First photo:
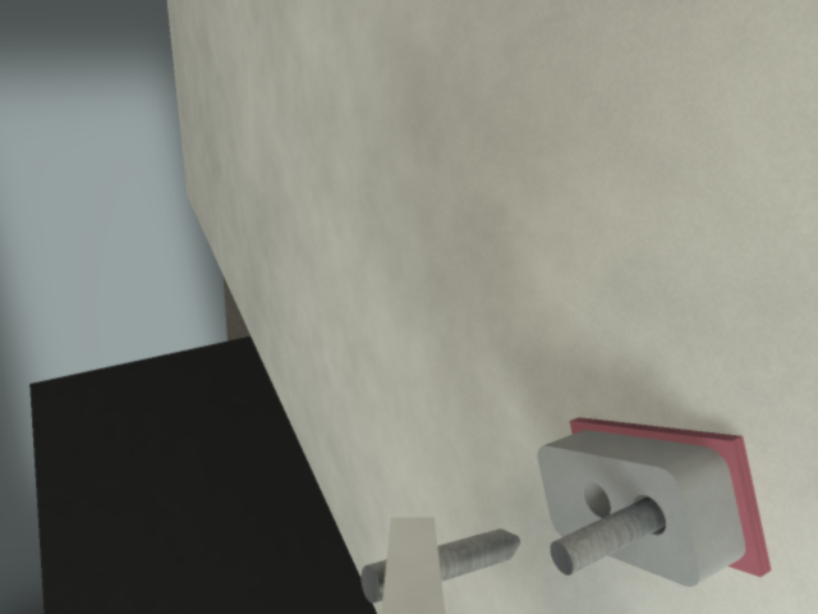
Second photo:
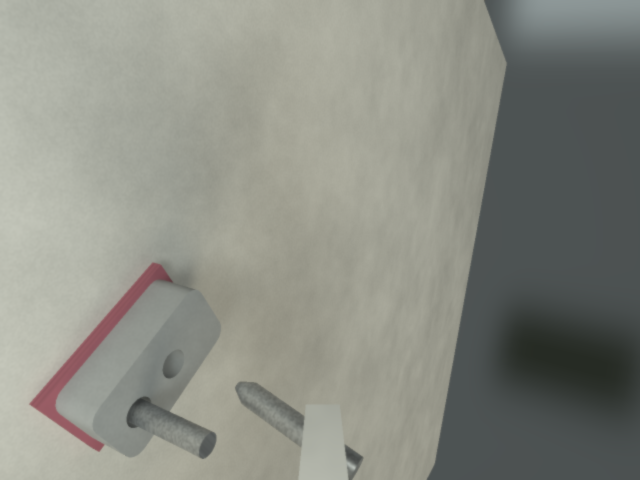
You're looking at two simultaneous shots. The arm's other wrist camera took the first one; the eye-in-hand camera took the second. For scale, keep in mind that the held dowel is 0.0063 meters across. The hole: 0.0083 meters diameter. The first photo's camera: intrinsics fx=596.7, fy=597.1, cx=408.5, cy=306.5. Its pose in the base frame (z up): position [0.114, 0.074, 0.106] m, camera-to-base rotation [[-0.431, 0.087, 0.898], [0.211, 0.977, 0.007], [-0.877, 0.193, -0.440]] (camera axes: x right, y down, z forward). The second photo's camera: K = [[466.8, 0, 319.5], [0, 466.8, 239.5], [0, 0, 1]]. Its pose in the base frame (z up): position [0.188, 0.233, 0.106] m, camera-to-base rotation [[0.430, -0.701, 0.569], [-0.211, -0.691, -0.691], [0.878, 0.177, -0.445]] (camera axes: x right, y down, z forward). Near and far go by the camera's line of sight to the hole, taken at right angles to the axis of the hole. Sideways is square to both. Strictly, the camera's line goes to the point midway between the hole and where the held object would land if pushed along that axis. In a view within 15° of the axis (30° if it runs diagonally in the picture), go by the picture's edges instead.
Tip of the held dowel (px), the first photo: [516, 540]
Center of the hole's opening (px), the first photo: [596, 499]
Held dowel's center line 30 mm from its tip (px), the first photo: [398, 575]
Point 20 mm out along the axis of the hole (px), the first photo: [527, 531]
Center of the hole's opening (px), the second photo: [173, 363]
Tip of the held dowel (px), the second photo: [238, 385]
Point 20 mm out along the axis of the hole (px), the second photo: [229, 386]
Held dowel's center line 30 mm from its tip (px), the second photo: [334, 454]
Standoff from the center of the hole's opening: 22.8 mm
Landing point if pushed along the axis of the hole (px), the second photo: [173, 359]
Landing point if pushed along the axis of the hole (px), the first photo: [595, 504]
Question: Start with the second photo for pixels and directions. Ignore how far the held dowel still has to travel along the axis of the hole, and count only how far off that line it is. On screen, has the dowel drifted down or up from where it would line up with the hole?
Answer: Up
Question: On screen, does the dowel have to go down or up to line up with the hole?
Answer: Down
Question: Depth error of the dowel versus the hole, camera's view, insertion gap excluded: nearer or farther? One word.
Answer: nearer
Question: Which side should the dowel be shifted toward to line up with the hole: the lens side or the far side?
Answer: the far side
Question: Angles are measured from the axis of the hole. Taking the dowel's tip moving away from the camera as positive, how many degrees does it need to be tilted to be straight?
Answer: 8°
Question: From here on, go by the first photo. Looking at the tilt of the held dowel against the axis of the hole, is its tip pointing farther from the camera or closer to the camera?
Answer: Farther
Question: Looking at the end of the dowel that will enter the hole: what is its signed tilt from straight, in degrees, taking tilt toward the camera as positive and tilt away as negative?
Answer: -13°
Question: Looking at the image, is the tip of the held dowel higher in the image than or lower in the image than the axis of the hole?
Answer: Lower
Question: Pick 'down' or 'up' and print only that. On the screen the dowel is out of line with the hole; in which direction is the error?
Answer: down
